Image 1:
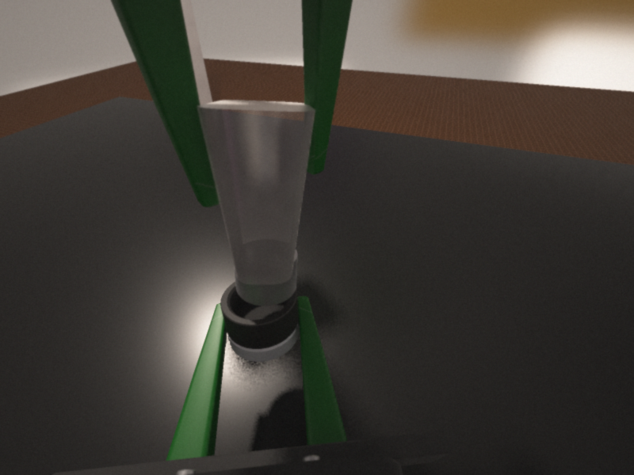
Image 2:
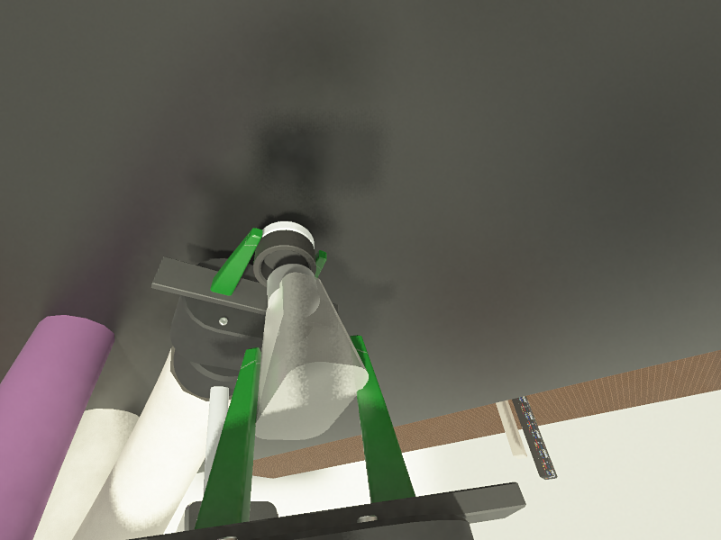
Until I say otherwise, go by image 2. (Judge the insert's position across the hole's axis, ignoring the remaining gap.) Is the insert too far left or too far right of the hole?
right
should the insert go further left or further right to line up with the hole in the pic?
further left
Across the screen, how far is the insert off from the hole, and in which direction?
3.2 mm to the right
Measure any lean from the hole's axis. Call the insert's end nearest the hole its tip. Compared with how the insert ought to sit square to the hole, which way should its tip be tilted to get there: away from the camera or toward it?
Toward it
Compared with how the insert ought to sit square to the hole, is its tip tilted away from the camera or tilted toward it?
Away from the camera
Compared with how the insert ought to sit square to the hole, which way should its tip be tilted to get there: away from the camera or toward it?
Toward it
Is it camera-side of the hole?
No.
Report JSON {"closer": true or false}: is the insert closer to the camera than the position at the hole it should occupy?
{"closer": false}
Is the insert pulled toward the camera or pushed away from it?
pushed
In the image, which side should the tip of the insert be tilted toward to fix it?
Right
